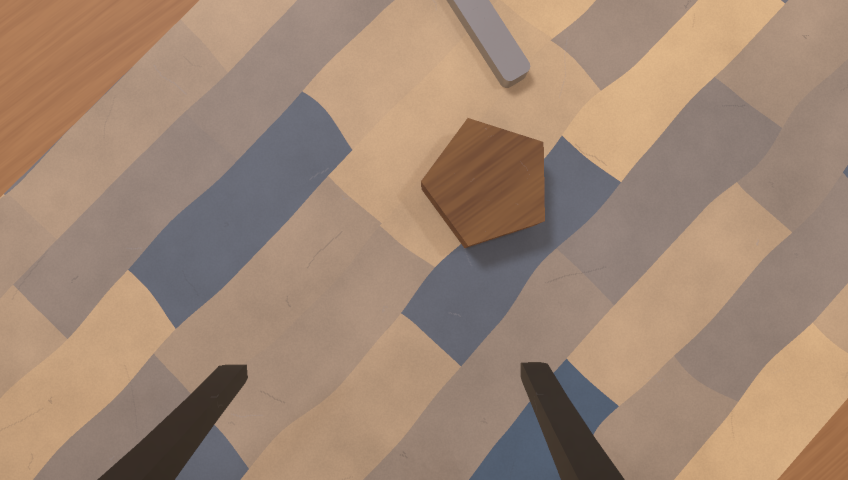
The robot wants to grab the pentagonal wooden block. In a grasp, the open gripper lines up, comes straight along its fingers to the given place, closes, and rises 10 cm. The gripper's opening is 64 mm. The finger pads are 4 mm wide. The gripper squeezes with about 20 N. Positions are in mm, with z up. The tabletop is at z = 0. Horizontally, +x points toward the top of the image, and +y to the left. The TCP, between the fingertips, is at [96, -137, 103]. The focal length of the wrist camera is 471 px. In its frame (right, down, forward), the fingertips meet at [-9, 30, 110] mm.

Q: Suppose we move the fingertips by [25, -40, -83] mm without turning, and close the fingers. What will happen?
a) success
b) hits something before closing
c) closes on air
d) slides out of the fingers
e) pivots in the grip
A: c

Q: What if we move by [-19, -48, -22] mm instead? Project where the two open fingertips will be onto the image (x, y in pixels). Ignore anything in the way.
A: [446, 423] and [677, 422]

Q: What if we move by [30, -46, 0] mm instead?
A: [443, 242] and [712, 240]

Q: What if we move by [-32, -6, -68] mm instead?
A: [328, 419] and [500, 418]

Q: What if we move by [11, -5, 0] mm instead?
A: [268, 322] and [540, 320]

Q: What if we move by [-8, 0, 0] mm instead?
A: [246, 407] and [521, 405]

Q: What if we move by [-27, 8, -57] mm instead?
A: [283, 414] and [465, 412]
